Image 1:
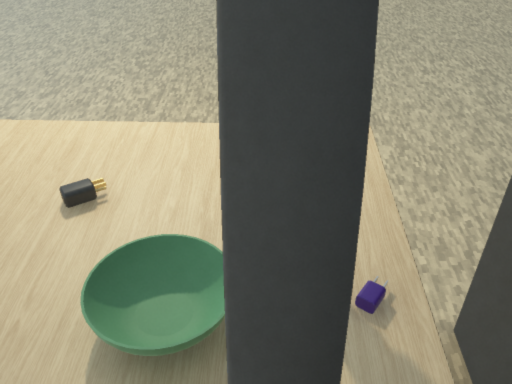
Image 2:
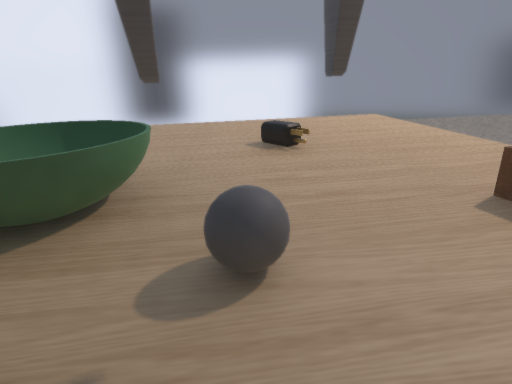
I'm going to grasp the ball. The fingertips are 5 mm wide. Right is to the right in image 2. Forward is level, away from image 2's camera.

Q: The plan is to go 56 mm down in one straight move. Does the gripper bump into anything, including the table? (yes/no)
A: no
